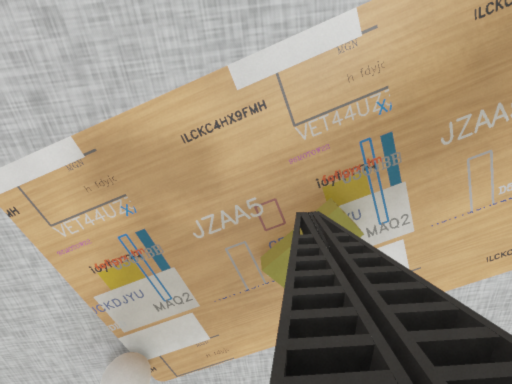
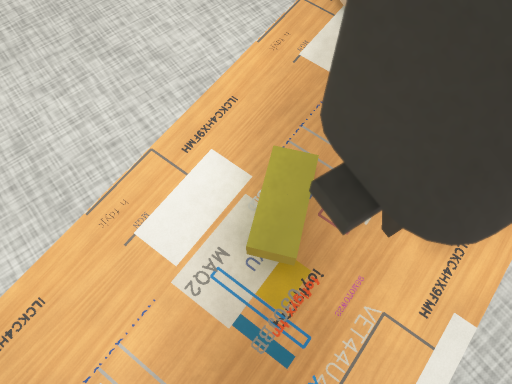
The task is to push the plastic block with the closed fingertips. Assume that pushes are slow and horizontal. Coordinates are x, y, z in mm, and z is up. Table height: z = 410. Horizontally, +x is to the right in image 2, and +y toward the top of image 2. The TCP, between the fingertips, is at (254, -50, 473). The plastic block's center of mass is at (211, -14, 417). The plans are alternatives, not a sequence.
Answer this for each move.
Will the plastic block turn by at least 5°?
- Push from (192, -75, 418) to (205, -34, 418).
No.
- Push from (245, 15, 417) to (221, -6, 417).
Yes.
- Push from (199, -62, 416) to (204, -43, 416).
No.
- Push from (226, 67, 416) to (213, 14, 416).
No.
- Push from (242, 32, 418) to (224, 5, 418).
No.
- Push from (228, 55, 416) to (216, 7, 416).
No.
